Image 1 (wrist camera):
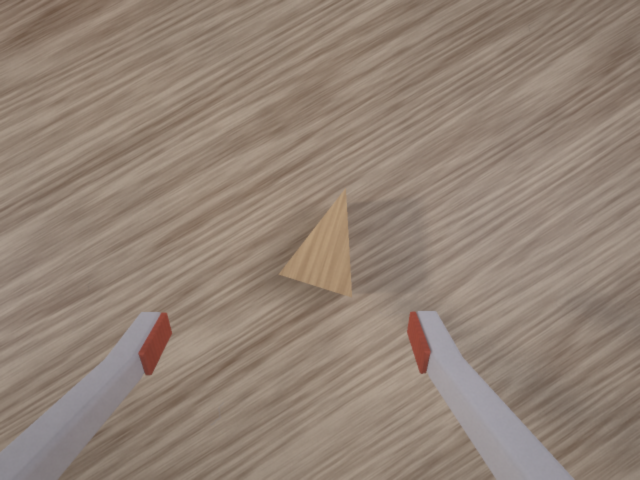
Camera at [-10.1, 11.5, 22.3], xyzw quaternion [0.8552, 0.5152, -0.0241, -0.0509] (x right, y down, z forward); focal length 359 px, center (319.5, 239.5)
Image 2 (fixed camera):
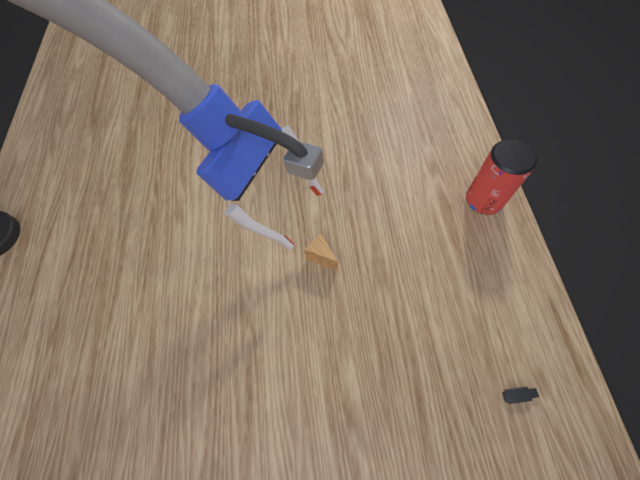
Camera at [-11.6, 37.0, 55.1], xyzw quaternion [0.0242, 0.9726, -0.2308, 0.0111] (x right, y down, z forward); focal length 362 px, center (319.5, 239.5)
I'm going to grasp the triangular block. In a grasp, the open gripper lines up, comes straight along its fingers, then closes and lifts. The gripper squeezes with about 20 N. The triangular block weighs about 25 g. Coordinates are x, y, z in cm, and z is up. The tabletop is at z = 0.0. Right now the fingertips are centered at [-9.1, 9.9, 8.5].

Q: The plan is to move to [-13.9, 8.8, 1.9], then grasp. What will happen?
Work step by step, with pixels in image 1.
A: Open fingertips: [164, 242] and [322, 242]
Their height above the table: 1.9 cm
Way in: a finger hits the triangular block at [330, 277].
Answer: A finger hits the triangular block on the way in.

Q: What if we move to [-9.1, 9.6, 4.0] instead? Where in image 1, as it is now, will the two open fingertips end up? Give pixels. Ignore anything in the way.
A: [201, 314] and [380, 314]

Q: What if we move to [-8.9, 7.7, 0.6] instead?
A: [192, 328] and [345, 327]

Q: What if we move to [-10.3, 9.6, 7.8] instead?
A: [157, 297] and [383, 296]

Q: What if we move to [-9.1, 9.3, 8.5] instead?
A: [157, 331] and [396, 330]
